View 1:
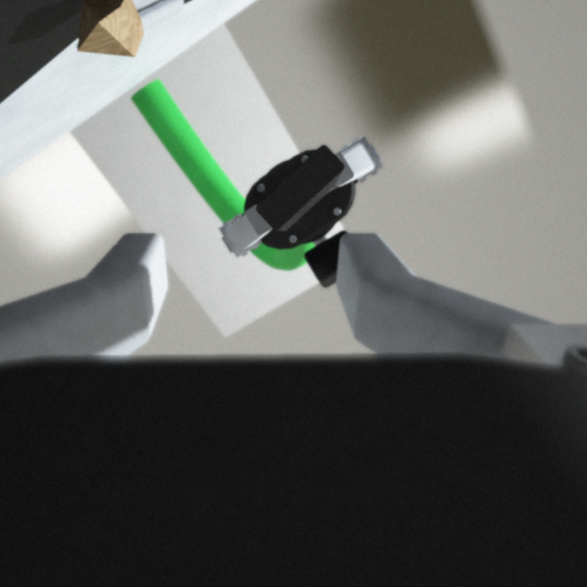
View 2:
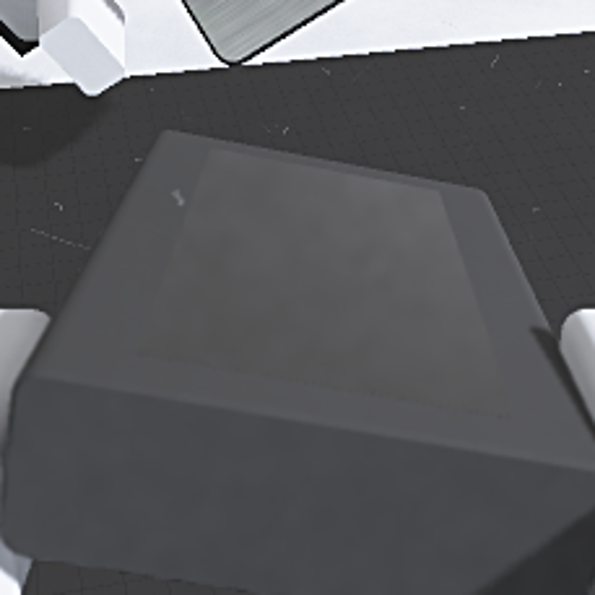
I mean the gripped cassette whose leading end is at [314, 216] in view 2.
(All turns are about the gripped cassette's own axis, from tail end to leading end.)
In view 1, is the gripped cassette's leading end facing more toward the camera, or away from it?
toward
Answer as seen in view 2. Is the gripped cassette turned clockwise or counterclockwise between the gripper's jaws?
clockwise
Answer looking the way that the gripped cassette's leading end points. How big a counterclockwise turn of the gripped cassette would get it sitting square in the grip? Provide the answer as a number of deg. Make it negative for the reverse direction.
11
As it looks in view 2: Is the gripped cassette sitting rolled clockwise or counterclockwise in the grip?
clockwise
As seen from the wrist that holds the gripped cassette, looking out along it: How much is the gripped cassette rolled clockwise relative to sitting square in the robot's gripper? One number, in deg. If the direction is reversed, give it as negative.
11
